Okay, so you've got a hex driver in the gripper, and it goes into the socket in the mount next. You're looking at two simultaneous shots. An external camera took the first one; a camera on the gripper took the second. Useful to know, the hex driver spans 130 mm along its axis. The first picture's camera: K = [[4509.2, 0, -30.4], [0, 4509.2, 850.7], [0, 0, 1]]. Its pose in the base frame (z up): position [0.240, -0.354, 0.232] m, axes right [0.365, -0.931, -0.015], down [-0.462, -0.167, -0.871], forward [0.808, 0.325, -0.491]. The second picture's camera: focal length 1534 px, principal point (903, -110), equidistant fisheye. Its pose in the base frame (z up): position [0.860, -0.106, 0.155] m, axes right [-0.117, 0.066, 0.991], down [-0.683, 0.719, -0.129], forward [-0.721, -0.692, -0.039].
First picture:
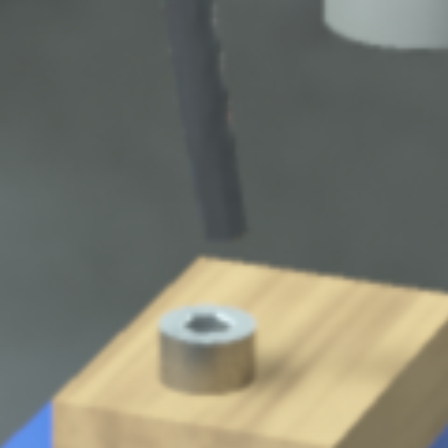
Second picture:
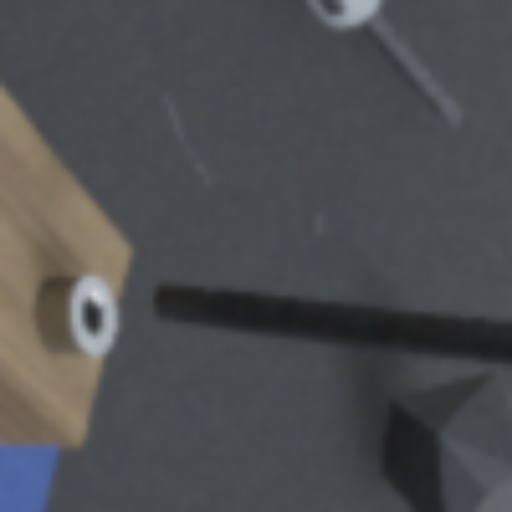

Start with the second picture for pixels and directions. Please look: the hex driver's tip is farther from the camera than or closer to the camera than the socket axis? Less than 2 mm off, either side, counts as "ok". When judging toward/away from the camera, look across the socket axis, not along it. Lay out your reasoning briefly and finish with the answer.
The second picture: tip at (162, 300), socket at (93, 315)
The first picture: tip at (225, 236), socket at (207, 323)
Let g be the gap along the axis, d the offset away from the second picture's camera, and s the offset downward in the second picture
s ≈ -1.7 mm
In the second picture it looks 9.9 mm out along the axis: 0.83 g + 0.56 d = 9.9
In the first picture it looks 9.9 mm out along the axis: 0.92 g - 0.38 d - 0.08 s = 9.9
Solving: g = 11.1 mm, d = 1.2 mm
Final answer: ok
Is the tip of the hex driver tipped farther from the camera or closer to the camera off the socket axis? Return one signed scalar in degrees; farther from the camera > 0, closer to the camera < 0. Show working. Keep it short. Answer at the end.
If it were straight, the hex driver would be seen about 59° from end-on
It's seen about 53° from end-on
Its back end leans 59 - 53 = 6° closer to the camera, so its tip points farther from the camera
Final answer: 6
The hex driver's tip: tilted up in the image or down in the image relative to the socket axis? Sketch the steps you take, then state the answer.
Tip at (162, 300)
30 mm back along its center line: (345, 325)
If it were straight, that would be at (356, 290)
The difference has a component of 33.5 px down in the image
At about 7.7 px/mm, that's 33.5 / 7.7 = 4.4 mm
Its back end leans asin(4.4 / 30) = 8° that way, so its tip points up in the image
Final answer: up
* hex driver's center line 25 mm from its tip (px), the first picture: (191, 23)
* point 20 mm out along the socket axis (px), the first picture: (209, 159)
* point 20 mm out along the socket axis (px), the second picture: (214, 311)
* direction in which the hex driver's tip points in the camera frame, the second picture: [-0.98, 0.01, 0.18]
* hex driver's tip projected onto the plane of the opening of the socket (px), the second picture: (97, 303)
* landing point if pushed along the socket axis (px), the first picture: (224, 326)
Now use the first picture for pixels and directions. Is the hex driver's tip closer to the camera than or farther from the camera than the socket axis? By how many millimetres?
closer, 0.9 mm
